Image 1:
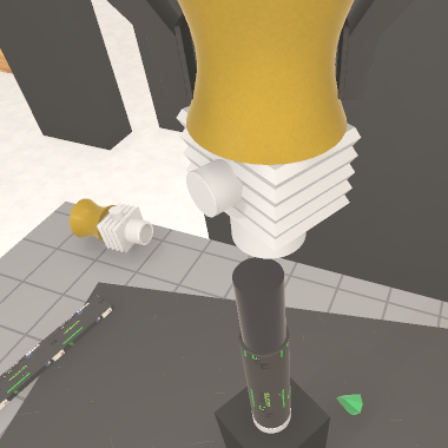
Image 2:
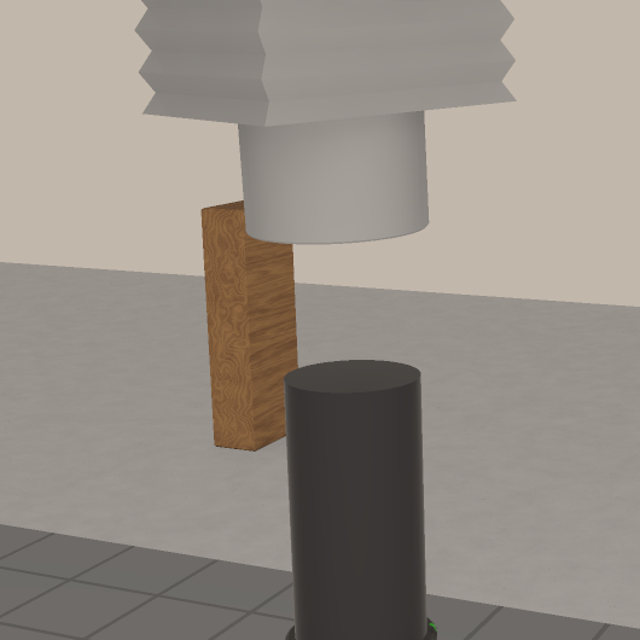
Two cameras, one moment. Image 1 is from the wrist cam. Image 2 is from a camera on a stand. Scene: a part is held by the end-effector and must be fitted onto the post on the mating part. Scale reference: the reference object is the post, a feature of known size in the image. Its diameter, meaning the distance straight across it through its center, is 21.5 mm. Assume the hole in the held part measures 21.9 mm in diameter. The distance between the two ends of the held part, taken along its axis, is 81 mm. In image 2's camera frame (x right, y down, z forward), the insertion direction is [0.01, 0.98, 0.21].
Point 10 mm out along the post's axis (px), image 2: [350, 313]
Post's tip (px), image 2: [352, 375]
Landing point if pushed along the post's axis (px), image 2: [344, 384]
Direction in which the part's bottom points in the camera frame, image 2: [0.03, 0.97, 0.24]
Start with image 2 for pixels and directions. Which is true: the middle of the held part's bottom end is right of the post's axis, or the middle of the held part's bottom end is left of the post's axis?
Left
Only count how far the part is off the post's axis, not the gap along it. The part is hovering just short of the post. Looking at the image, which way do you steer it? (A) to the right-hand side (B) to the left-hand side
A
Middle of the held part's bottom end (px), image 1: [269, 232]
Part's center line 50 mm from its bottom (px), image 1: [267, 100]
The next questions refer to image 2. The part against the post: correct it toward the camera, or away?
away
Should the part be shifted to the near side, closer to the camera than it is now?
No
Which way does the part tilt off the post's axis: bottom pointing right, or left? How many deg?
Right, 1 deg
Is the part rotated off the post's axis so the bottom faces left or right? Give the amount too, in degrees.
Right, 1 deg
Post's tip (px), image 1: [258, 275]
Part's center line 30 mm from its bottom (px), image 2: [326, 23]
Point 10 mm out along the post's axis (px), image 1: [256, 258]
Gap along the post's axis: 24.2 mm
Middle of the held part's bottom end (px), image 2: [338, 228]
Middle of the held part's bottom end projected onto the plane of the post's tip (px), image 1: [271, 276]
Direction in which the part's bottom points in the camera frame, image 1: [-0.04, 0.64, 0.77]
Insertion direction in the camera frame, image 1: [0.00, 0.65, 0.76]
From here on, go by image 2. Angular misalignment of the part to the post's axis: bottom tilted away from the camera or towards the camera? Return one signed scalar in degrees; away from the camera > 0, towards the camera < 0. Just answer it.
2
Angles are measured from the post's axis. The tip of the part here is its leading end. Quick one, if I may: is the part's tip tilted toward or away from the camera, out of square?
Away
